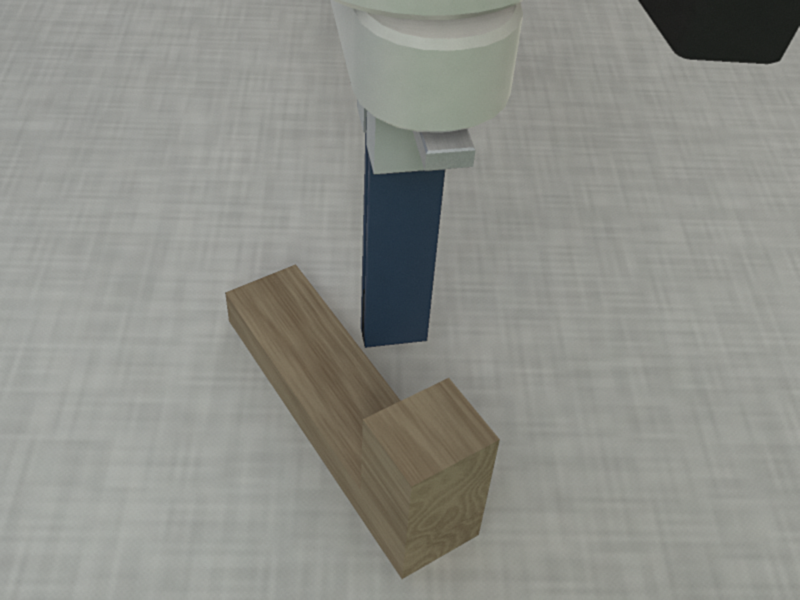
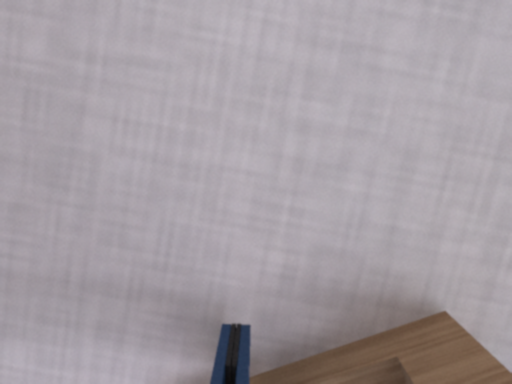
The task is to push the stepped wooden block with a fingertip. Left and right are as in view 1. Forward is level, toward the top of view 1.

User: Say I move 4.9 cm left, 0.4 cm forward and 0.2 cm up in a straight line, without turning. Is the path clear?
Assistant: No.
